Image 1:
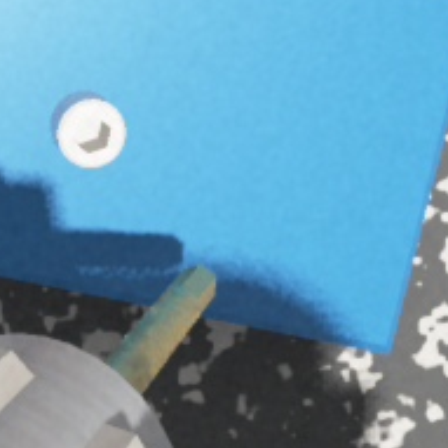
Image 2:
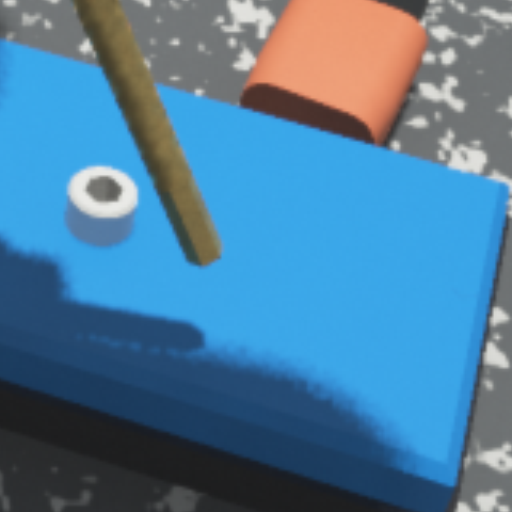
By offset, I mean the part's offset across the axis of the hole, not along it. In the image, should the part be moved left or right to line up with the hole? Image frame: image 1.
Left
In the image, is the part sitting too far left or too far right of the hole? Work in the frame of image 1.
Right
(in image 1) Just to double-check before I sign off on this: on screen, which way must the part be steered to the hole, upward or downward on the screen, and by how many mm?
Upward, 13 mm
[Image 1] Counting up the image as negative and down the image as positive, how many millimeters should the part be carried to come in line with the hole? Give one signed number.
-13 mm
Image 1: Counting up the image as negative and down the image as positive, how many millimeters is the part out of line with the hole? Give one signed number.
+13 mm
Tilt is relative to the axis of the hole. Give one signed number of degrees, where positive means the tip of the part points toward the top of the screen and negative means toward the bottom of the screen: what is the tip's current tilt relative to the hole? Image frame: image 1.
-5
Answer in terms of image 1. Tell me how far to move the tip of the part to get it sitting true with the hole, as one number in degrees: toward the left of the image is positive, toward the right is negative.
27°
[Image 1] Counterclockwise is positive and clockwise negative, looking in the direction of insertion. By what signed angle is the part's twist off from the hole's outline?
+9°
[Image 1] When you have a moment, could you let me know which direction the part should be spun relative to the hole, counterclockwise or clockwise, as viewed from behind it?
Clockwise
